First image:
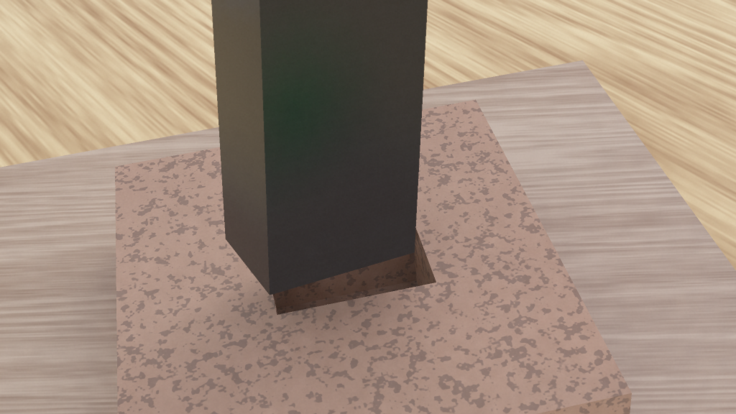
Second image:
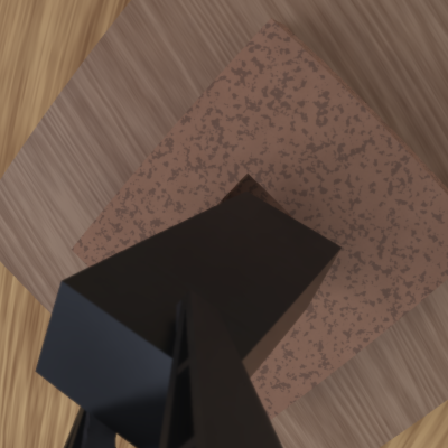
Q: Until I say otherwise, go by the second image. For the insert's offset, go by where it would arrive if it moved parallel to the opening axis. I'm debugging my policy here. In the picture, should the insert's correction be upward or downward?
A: Upward
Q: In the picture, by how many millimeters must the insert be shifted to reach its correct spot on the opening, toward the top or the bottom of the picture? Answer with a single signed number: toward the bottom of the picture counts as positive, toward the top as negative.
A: -0.9 mm
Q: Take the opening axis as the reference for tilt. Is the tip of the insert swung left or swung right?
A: It's swung right.
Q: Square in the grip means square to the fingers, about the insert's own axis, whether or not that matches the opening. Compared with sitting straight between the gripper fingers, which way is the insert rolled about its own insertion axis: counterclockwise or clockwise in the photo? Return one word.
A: counterclockwise
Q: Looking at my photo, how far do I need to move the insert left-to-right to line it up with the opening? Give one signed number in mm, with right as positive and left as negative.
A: -7.9 mm
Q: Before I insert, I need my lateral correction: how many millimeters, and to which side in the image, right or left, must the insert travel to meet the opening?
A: 7.9 mm, left
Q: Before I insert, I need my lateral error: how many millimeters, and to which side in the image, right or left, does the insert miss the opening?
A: 7.9 mm, right
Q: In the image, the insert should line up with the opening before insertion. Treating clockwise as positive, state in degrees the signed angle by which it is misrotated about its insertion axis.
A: -18°
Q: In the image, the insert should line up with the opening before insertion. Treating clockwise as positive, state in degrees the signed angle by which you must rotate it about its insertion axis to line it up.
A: +18°
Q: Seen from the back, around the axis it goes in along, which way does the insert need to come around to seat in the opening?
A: Clockwise
